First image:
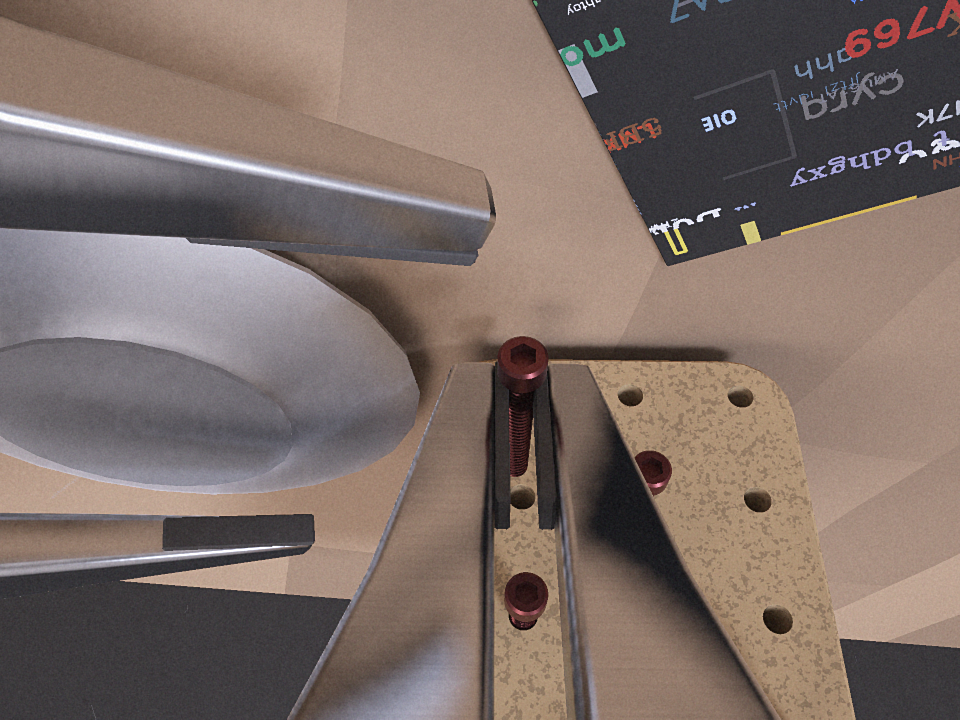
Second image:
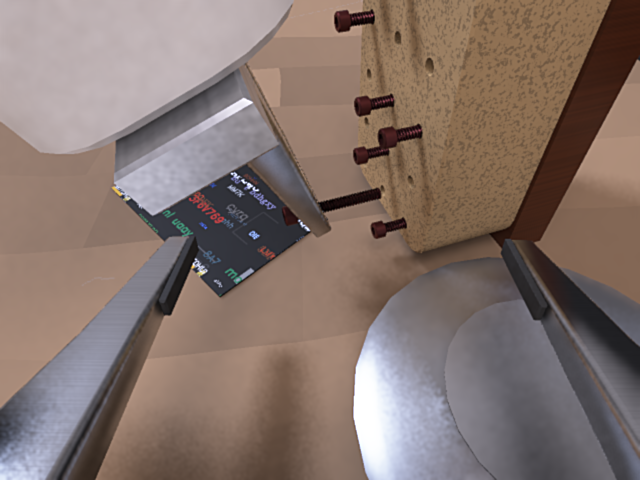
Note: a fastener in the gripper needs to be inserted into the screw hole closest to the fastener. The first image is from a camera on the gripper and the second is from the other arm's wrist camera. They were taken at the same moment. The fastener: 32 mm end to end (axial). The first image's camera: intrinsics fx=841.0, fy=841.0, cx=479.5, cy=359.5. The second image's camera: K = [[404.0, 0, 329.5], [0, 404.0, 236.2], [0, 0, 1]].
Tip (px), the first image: [515, 466]
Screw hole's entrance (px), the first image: [521, 496]
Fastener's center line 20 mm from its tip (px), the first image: [519, 403]
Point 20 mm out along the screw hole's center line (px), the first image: [527, 444]
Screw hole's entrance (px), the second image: [410, 182]
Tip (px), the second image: [379, 193]
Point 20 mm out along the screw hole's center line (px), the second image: [354, 195]
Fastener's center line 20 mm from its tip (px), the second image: [320, 207]
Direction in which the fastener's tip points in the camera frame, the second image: [0.95, -0.25, 0.20]
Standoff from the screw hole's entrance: 12 mm
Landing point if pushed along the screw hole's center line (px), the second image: [412, 184]
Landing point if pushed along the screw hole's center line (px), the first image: [512, 496]
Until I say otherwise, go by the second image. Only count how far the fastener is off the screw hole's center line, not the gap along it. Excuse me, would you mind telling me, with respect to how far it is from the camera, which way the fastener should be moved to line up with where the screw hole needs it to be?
Farther from the camera
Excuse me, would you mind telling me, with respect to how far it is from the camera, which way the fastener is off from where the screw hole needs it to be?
Too near the camera
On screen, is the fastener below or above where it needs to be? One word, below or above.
below
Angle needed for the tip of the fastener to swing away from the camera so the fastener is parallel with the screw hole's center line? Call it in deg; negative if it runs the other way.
0
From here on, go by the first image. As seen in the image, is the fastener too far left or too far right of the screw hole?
Too far left
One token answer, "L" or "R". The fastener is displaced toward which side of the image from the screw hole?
L
